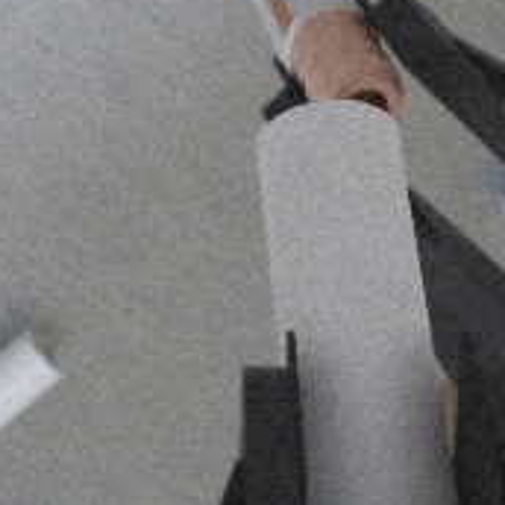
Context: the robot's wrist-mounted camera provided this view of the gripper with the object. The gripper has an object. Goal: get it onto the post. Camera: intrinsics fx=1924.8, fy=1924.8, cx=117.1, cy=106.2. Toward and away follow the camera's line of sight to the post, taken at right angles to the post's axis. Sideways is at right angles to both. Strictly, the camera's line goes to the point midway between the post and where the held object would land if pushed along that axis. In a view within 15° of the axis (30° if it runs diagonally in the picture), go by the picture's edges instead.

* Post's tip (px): [365, 110]
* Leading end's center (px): [325, 136]
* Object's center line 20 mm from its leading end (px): [356, 352]
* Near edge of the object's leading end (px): [296, 104]
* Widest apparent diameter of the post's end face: 74 px
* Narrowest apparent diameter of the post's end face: 66 px
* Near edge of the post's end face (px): [350, 80]
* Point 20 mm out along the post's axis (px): [419, 209]
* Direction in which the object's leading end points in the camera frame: [-0.06, -0.84, 0.55]
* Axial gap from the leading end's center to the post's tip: 5.9 mm
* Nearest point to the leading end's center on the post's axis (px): [380, 137]
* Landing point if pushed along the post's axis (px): [313, 109]
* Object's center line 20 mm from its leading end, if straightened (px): [376, 242]

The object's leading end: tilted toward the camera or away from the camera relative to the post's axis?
Toward

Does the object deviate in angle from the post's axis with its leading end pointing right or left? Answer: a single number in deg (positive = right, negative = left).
+15

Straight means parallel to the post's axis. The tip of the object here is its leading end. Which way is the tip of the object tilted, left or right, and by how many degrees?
Right, 15 degrees

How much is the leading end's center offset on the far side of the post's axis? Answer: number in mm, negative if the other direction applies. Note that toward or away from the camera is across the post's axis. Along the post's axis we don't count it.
-2.3

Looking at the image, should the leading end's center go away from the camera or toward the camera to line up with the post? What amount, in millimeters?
Away, 2.3 mm
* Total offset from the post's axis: 4.6 mm
